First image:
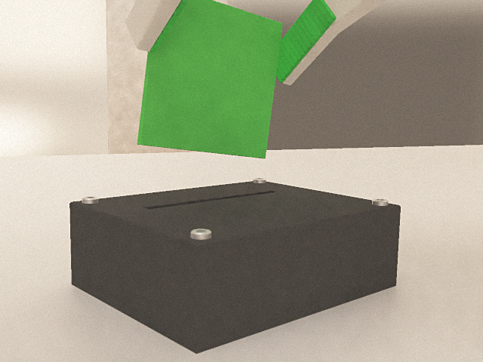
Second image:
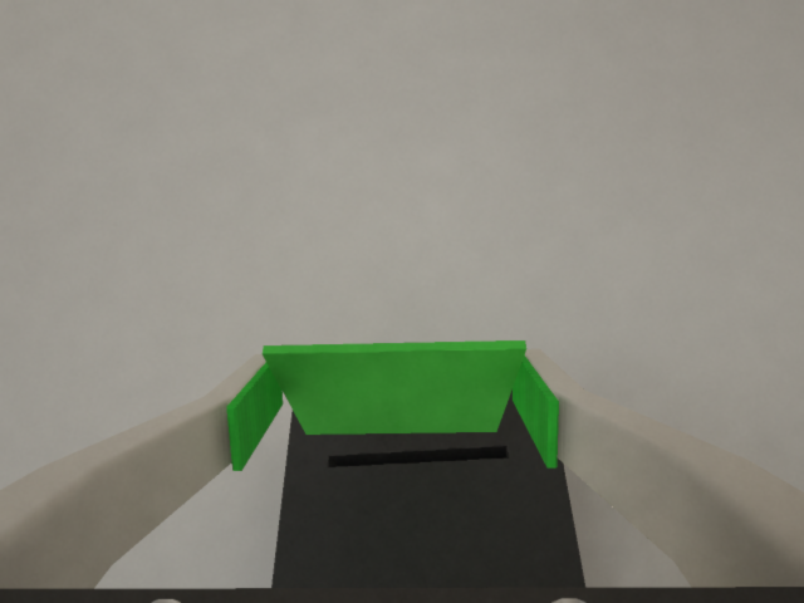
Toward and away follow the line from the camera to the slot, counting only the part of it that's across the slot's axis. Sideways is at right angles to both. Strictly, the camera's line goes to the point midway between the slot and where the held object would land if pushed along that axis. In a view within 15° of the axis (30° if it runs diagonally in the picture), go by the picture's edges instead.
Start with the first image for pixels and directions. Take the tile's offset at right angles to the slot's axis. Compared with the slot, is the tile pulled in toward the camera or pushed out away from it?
Pushed out
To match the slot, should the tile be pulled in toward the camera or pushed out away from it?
Pulled in
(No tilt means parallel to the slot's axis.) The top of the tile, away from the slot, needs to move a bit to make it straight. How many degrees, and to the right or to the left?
6° to the left
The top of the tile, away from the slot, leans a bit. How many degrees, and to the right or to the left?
6° to the right
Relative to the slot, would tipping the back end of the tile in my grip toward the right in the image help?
No
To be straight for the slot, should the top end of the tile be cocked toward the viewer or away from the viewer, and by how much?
Toward the viewer, 5°
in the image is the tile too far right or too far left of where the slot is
too far left
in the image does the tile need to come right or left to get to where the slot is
right
